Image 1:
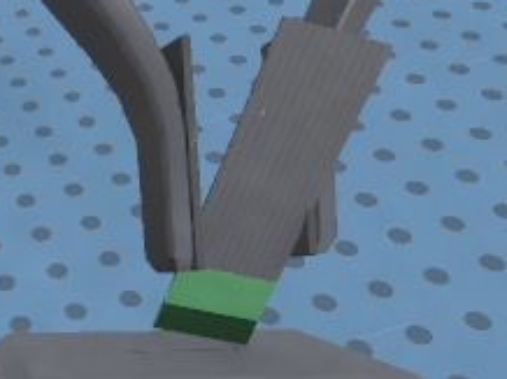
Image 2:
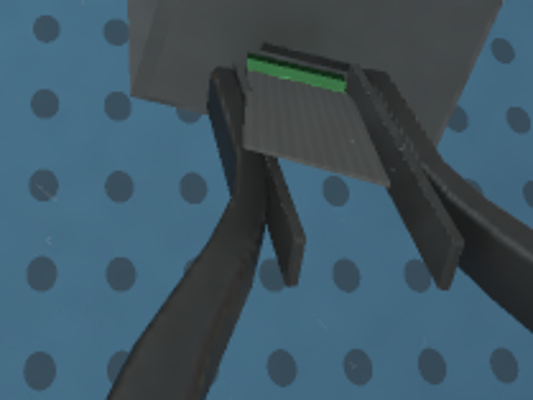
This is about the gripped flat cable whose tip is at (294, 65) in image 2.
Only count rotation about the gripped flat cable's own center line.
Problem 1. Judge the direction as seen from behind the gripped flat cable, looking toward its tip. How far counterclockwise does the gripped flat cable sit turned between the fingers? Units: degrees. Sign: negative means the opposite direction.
-9
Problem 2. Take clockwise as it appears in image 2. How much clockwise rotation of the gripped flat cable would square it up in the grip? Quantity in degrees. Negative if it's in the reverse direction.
-9
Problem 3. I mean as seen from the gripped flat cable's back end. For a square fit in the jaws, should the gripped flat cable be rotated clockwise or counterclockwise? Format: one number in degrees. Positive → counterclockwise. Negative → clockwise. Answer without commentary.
+9
